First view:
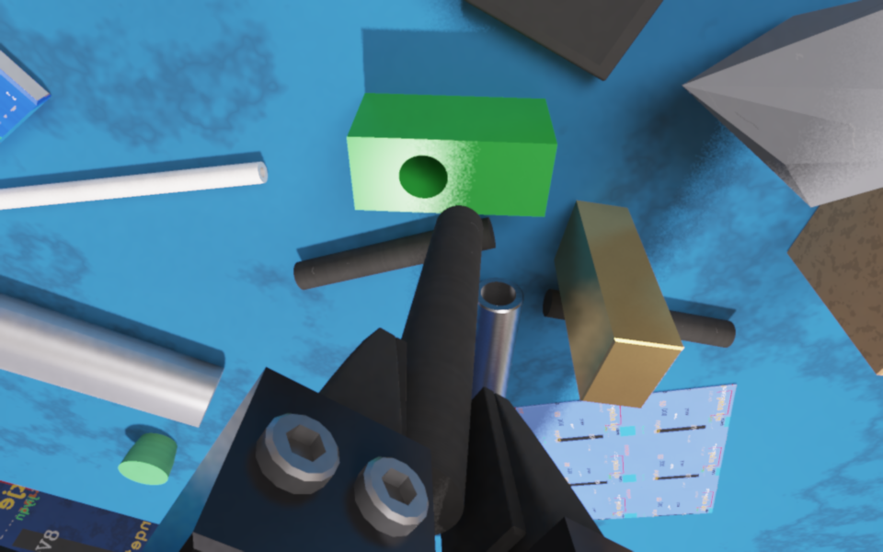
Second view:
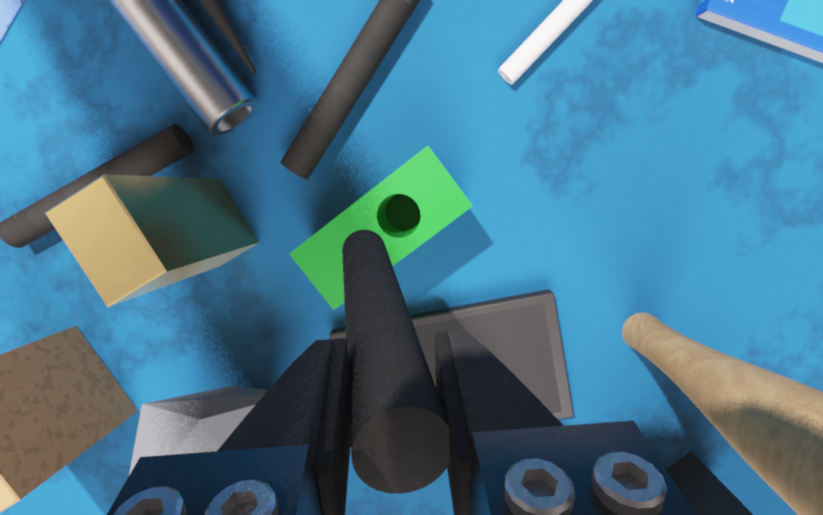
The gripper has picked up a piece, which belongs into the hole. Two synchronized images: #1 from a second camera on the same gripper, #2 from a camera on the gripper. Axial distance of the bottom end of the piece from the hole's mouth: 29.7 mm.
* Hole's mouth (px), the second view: (398, 215)
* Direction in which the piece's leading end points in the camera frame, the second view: [-0.15, -0.30, 0.94]
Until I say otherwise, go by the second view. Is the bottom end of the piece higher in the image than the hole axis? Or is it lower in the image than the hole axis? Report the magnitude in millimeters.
Lower, 9 mm
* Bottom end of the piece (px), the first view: (459, 228)
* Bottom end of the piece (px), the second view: (364, 250)
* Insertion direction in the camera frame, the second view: [0.04, -0.14, 0.99]
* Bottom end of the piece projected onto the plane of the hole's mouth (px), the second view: (375, 240)
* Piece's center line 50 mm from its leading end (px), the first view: (441, 324)
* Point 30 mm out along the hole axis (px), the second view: (391, 221)
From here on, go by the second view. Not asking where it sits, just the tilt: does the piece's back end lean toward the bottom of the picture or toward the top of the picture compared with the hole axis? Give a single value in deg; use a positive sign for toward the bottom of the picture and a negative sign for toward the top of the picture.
9
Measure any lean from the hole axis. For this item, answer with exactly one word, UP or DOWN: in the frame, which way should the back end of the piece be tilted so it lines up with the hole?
UP
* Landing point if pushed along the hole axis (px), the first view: (461, 173)
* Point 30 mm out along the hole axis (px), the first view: (415, 232)
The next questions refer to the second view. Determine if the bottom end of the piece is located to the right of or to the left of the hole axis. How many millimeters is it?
Left, 9 mm
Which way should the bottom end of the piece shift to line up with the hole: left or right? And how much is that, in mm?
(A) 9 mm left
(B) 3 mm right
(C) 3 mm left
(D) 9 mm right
D
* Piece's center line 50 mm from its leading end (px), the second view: (377, 319)
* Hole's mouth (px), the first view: (423, 177)
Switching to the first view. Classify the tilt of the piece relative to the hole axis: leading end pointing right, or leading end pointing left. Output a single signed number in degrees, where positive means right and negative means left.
4
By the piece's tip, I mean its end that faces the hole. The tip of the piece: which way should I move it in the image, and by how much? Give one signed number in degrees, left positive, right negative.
4°
